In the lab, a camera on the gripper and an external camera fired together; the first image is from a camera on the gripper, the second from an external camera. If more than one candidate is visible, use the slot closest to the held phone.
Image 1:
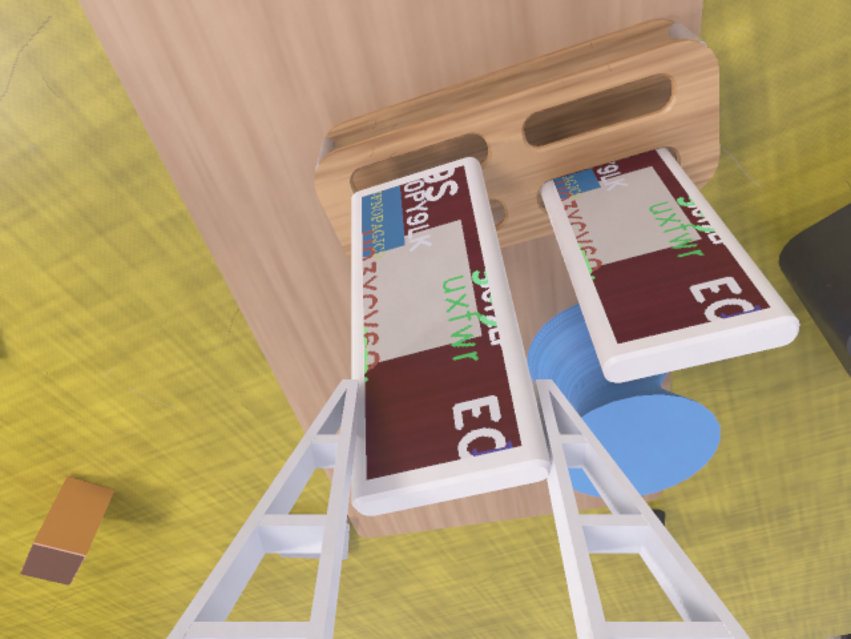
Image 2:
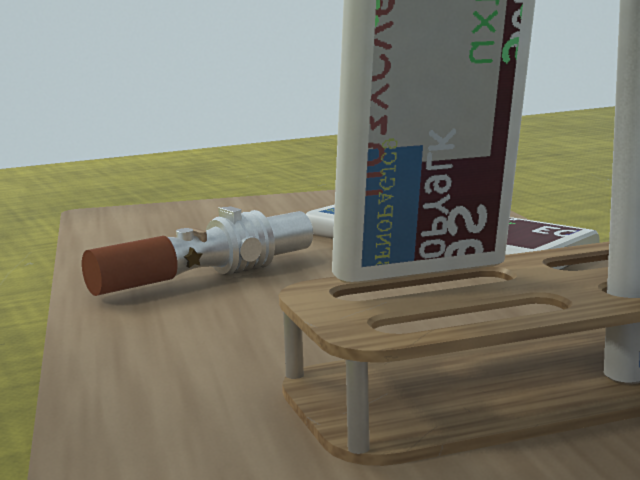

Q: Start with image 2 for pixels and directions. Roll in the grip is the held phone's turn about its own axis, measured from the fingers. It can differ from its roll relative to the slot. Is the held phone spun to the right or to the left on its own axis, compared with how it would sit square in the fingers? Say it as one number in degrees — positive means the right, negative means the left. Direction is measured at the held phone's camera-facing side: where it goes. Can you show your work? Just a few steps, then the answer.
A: Across its leading end, its midline runs from (338, 278) to (496, 258)
Square in the fingers, that would run from (332, 266) to (505, 269)
So it's rolled about 17° to the right
Answer: 17

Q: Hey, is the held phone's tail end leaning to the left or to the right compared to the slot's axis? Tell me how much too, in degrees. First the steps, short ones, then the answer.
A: Leading end at (419, 268)
50 mm back along its center line: (434, 83)
If it were straight, that would be at (418, 78)
The difference has a component of 15.8 px to the right
At about 4.03 px/mm, that's 15.8 / 4.03 = 3.9 mm
Its tail end leans asin(3.9 / 50) = 4° that way, so its leading end points to the left
Answer: 4° right

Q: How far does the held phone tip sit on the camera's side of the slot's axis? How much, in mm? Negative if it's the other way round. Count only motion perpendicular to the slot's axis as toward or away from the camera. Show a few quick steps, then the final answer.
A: Image 2: leading end at (419, 268), slot at (424, 282)
Image 1: leading end at (415, 184), slot at (419, 169)
Let g be the gap along the axis, d the offset away from image 2's camera, and s the offset to the right in image 2
s ≈ -1.3 mm
In image 2 it looks 3.8 mm out along the axis: 0.96 g + 0.29 d = 3.8
In image 1 it looks 5.2 mm out along the axis: 0.44 g - 0.89 d + 0.14 s = 5.2
Solving: g = 5.0 mm, d = -3.6 mm
Answer: 3.6

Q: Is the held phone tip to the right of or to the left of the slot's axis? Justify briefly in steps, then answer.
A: Leading end at (419, 268), slot at (424, 282)
Gap along the axis ≈ 5.1 mm
Pushed straight in, it lands at (419, 286)
Its miss has a component of 4.7 px to the left
Scale that way ≈ 3.75 px/mm
Offset = 4.7 / 3.75 = 1.3 mm
Answer: left

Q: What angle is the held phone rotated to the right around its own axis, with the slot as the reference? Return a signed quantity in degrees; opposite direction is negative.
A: 0

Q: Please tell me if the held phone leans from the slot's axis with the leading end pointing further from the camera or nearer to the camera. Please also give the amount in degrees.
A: 9° further
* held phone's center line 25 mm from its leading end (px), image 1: (420, 229)
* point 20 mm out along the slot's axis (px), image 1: (420, 195)
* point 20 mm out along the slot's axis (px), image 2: (424, 210)
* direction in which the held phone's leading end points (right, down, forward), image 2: [-0.03, 0.92, 0.39]
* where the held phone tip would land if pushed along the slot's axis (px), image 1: (415, 177)

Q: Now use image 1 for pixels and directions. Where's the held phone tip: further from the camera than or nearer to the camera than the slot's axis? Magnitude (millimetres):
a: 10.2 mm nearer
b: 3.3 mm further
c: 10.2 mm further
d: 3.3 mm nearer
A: b

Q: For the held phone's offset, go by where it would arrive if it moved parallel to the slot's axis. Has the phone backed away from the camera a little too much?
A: Yes

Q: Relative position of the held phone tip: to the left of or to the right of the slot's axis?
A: left

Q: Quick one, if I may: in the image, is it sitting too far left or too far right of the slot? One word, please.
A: left
